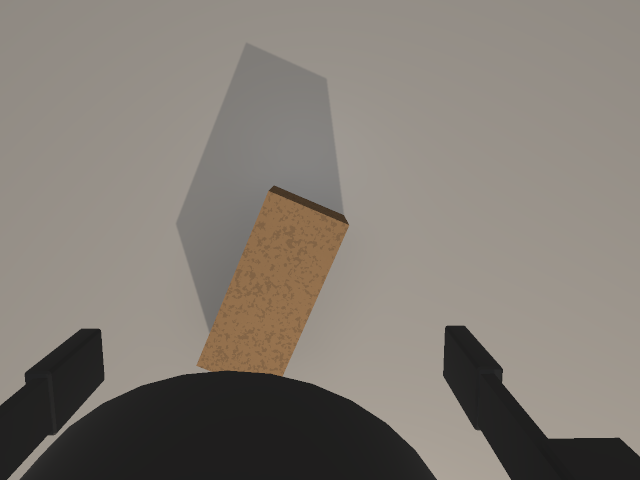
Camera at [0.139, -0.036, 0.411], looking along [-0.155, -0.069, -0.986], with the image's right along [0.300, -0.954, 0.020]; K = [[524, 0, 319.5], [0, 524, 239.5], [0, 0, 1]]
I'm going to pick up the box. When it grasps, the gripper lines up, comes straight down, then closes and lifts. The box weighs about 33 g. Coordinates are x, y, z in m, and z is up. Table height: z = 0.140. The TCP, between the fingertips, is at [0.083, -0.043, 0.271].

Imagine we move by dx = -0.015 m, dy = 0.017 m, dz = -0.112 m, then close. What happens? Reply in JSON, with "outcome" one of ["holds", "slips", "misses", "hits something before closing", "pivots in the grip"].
{"outcome": "holds"}

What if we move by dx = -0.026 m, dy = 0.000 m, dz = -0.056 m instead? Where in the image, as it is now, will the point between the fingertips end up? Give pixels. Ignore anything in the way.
[265, 358]

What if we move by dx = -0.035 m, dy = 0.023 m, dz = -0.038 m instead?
[193, 383]
